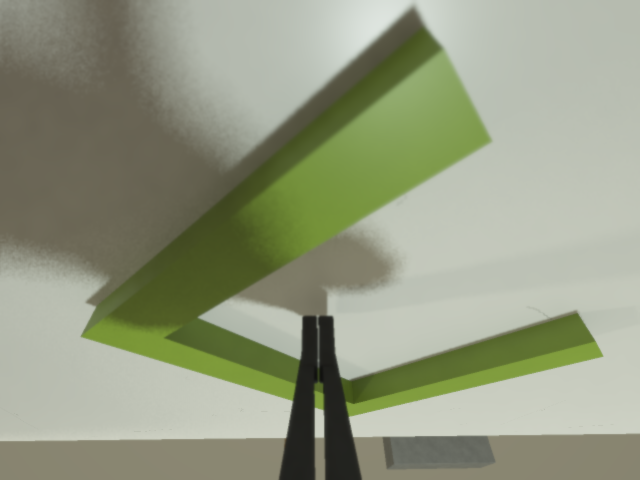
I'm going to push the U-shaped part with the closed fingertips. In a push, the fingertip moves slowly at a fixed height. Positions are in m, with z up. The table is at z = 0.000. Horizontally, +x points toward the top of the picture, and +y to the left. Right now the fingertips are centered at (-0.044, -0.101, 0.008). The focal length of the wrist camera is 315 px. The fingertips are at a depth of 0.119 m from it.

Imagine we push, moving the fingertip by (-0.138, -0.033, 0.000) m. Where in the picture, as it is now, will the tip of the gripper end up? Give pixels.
(366, 419)

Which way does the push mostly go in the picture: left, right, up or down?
down

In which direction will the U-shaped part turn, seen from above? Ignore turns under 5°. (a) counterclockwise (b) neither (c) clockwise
b
